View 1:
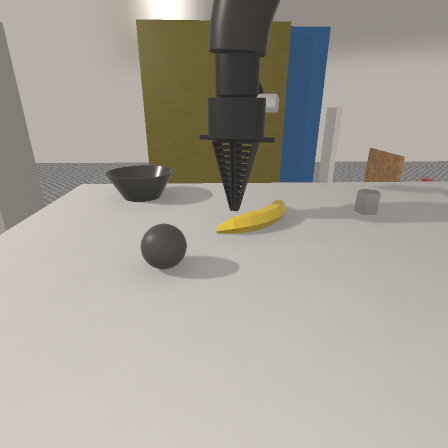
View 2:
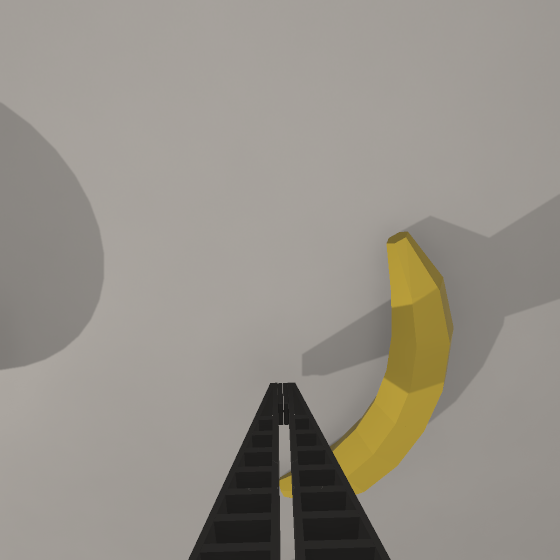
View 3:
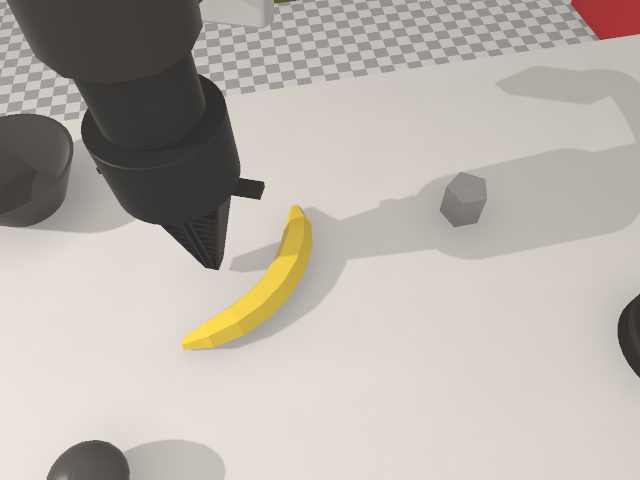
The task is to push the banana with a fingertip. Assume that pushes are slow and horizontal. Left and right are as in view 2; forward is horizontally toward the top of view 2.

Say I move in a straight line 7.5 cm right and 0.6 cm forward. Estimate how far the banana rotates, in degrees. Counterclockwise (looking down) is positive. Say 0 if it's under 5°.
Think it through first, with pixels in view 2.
The push goes from (282, 393) to (444, 382).
In view 2, it goes mostly right.
The center of mass is at (384, 403).
The push's line passes above the center of mass.
Pushing right, above the center of mass, turns it clockwise.
Answer: -15
